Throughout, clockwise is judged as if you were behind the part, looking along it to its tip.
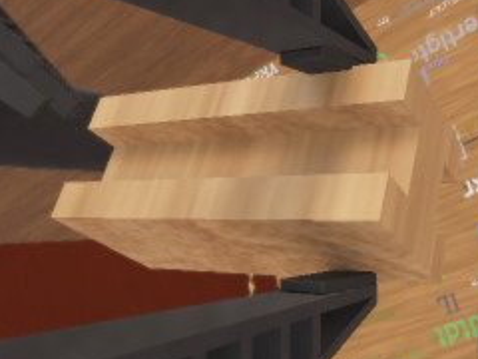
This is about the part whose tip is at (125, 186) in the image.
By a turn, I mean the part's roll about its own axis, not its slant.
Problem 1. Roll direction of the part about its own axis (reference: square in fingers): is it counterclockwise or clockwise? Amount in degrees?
Clockwise, 25.2°
